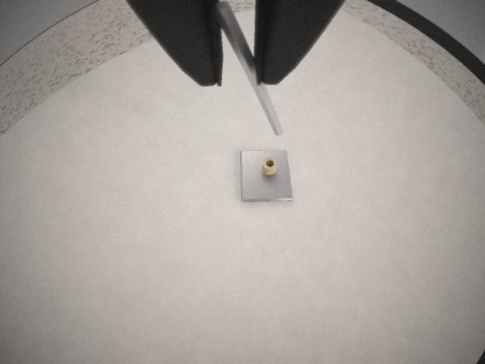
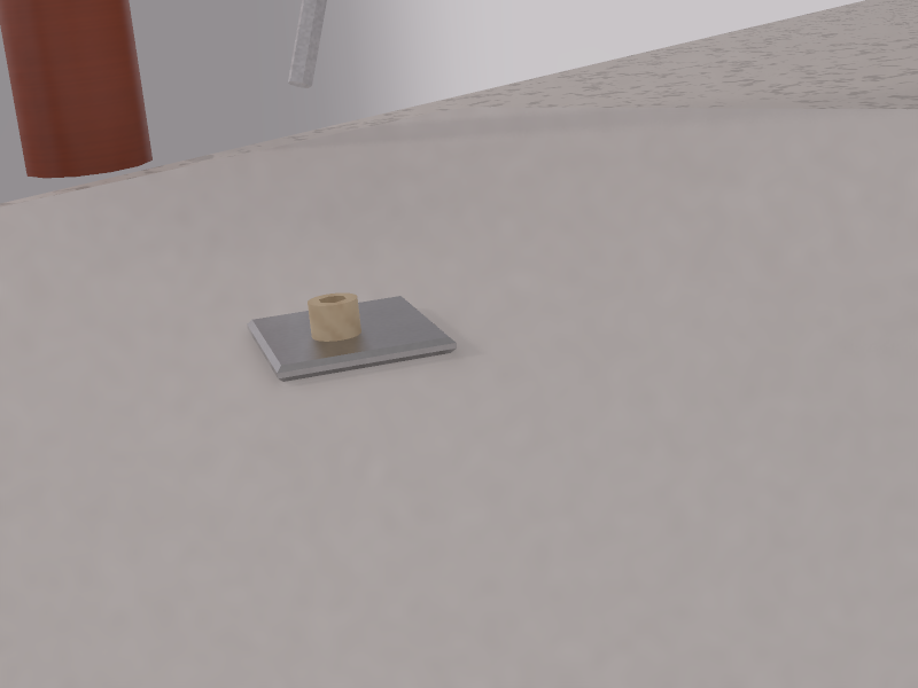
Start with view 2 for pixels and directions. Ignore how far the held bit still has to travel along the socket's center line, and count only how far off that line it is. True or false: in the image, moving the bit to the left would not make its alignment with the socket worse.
False
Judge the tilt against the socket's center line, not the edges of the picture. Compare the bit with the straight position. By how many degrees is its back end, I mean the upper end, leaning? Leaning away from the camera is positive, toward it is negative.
+13°
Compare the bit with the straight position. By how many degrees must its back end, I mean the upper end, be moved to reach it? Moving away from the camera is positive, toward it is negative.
-13°
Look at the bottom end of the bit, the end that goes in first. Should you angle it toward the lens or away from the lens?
away
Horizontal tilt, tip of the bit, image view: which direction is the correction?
Right
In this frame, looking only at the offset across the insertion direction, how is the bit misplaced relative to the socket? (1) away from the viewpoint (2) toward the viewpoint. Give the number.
1
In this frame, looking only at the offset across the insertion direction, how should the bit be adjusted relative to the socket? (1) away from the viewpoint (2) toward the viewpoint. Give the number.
2
